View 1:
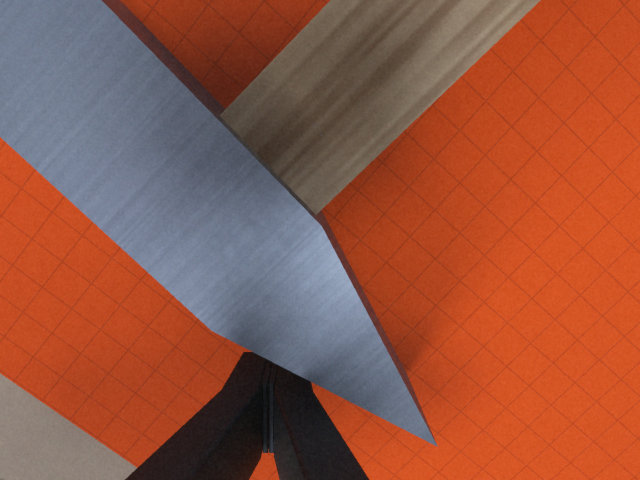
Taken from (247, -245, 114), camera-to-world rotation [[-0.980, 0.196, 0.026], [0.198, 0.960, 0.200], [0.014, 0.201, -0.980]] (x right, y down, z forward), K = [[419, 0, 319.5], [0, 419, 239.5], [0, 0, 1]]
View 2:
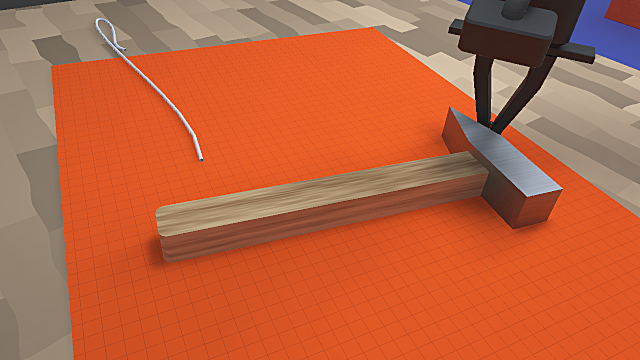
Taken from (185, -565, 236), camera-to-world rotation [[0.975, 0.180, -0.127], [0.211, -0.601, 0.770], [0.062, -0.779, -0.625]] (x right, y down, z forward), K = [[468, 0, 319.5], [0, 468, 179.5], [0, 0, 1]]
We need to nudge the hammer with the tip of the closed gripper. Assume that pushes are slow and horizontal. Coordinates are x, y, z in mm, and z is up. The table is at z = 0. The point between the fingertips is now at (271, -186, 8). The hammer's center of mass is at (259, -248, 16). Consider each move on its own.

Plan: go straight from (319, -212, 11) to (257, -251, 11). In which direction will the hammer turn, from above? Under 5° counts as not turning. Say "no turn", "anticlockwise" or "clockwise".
no turn

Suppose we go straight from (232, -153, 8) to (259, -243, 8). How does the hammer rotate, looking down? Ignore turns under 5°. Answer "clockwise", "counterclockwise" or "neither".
counterclockwise

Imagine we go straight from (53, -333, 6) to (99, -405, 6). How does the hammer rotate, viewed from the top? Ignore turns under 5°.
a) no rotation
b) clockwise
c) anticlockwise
c

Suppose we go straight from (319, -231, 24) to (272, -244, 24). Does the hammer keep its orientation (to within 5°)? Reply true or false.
true

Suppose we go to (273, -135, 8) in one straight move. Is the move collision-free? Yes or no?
Yes

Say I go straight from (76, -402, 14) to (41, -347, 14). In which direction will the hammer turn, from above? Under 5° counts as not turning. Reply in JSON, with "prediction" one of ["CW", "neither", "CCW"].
{"prediction": "CW"}
